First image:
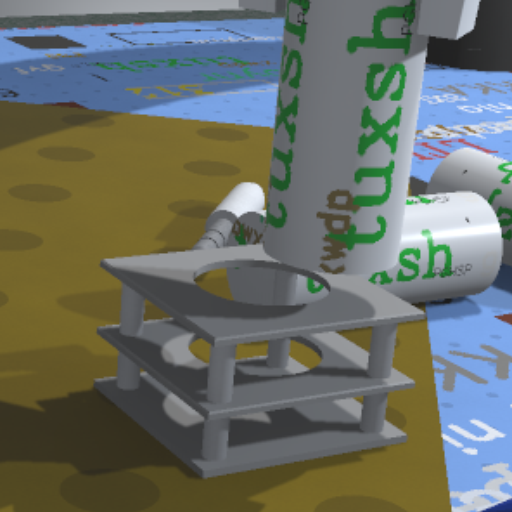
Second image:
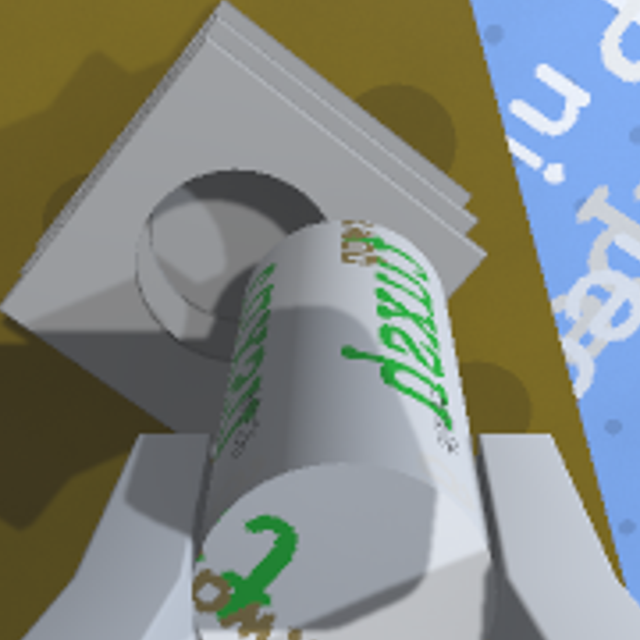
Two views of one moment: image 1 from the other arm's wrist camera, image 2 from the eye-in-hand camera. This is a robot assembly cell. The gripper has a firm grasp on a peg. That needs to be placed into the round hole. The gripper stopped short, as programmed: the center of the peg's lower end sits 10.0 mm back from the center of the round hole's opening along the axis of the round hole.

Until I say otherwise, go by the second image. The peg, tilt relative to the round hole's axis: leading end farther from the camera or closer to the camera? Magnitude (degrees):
0 degrees

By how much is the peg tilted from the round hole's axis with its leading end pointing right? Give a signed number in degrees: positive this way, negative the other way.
0

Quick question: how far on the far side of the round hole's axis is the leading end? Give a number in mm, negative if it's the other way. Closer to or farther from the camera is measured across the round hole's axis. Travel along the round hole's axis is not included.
+1.6

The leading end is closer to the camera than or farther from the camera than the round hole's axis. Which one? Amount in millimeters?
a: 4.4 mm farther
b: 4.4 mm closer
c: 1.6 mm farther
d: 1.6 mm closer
c
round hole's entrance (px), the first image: [261, 281]
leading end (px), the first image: [330, 252]
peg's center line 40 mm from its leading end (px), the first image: [353, 50]
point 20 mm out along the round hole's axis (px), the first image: [271, 187]
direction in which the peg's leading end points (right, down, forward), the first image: [-0.08, 0.90, 0.43]
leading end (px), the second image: [344, 317]
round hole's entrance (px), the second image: [238, 269]
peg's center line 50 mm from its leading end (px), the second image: [344, 502]
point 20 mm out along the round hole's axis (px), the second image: [227, 323]
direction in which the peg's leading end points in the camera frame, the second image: [0.00, -0.37, 0.93]
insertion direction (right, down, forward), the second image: [0.00, -0.37, 0.93]
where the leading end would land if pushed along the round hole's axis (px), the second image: [344, 290]
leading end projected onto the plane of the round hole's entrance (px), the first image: [324, 299]

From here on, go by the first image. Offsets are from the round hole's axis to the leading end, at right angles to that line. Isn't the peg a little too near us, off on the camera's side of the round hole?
Yes
